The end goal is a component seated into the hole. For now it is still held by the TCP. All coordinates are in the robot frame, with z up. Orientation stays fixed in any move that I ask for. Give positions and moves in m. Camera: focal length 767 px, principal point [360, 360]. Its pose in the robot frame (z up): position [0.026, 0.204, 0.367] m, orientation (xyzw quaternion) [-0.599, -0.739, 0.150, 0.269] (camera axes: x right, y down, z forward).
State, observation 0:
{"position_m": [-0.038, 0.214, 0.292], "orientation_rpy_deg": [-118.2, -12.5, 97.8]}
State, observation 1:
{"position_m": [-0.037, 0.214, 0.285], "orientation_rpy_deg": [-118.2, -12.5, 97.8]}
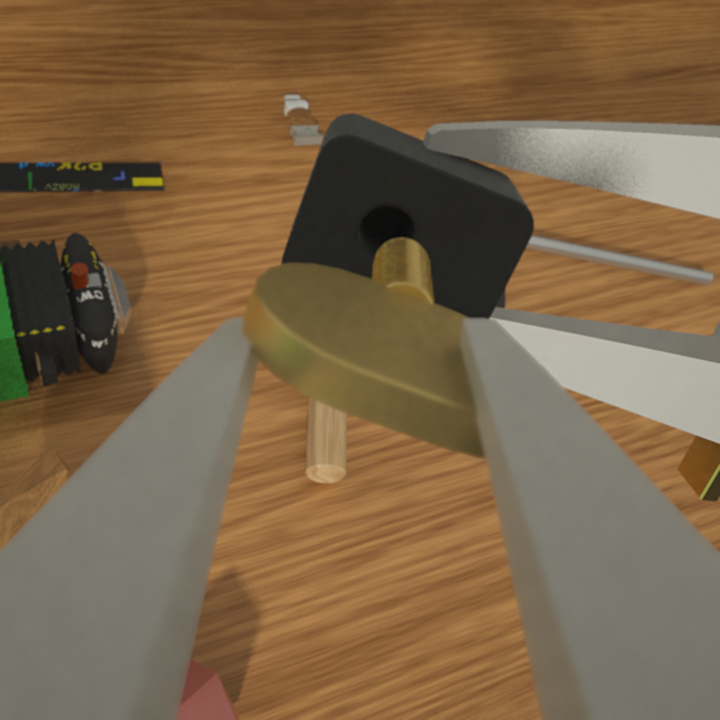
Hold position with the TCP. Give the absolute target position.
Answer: [-0.037, 0.214, 0.285]
